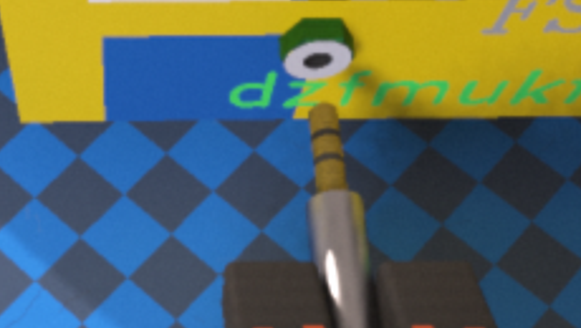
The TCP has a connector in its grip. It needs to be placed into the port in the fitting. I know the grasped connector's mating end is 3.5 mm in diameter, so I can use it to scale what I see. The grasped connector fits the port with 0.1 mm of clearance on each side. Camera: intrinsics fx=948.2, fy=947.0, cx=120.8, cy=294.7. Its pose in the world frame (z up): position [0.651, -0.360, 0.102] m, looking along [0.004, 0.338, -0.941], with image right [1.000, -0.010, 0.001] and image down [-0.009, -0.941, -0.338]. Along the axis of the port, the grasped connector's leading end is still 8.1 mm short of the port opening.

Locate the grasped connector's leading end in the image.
(322, 108)
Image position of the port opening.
(317, 60)
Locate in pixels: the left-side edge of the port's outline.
(302, 62)
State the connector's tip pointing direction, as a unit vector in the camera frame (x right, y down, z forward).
[0.00, -0.89, 0.45]
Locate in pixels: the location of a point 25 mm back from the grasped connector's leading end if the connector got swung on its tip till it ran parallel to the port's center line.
(341, 300)
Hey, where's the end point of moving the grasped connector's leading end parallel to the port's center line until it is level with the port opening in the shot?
(316, 51)
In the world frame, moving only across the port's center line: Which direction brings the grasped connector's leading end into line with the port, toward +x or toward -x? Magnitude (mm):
+x, 0.5 mm
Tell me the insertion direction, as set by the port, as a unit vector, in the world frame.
[0.00, 1.00, 0.00]
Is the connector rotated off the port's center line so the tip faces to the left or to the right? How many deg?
Left, 0.9 deg
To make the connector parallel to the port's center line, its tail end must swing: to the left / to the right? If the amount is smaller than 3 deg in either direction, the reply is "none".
none
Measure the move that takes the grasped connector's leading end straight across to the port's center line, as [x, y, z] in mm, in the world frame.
[0.5, 0.0, -1.9]
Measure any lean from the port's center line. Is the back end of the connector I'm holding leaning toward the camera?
Yes.
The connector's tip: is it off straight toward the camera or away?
Away, by 6.9°.
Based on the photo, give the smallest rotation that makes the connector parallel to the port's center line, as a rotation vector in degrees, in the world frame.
[7, 0, 1]
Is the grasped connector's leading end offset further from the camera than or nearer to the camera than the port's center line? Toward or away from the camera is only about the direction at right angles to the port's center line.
Nearer
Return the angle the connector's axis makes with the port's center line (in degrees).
6.9 deg
